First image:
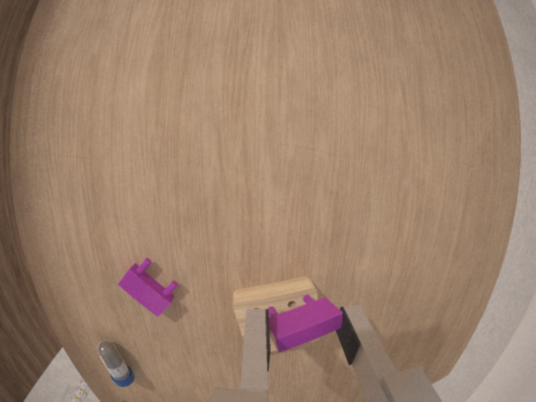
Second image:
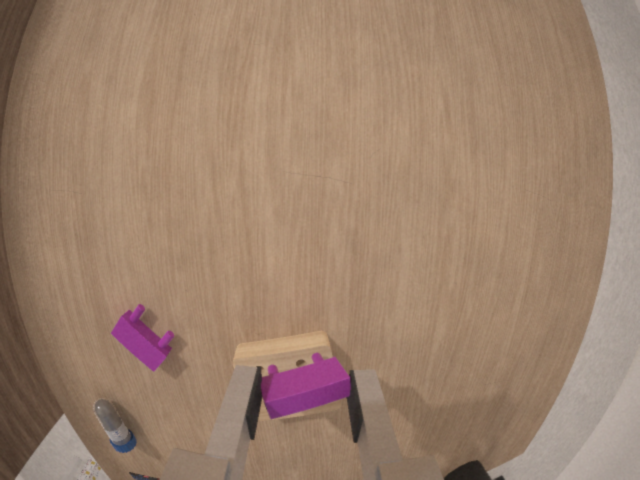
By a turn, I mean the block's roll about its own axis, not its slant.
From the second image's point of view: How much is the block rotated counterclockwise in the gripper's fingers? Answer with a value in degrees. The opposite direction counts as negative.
+13
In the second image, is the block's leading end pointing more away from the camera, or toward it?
Away
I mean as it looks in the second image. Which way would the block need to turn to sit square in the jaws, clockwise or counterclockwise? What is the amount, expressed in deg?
Clockwise, 13°
